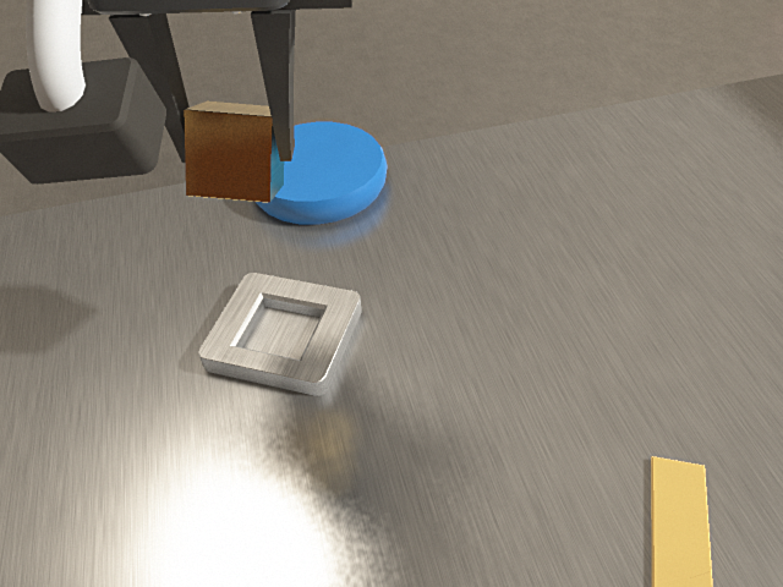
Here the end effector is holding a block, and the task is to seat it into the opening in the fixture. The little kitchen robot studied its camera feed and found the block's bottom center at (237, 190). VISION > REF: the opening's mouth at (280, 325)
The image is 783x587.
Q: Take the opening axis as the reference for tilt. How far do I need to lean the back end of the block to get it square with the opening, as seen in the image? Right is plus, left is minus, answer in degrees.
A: -13.4°

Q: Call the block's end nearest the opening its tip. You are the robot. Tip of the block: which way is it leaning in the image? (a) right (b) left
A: b

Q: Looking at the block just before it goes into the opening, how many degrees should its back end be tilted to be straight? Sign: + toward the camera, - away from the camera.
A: +23.2°

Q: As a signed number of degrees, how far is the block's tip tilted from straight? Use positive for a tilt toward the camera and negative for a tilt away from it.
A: +23.2°

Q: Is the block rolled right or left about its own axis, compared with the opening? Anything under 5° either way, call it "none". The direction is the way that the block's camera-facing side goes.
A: Right

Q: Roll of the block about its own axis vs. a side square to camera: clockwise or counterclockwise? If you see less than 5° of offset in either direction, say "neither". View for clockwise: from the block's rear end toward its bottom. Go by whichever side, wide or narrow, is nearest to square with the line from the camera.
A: Clockwise

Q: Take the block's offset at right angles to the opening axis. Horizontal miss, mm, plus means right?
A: -5 mm

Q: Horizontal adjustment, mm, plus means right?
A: 5 mm

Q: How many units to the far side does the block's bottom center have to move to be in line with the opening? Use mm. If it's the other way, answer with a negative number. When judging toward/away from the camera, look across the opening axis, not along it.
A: 2
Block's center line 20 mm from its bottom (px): (237, 147)
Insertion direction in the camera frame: [0.04, 0.69, 0.72]
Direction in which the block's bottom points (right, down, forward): [-0.08, 0.93, 0.35]
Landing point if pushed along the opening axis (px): (271, 329)
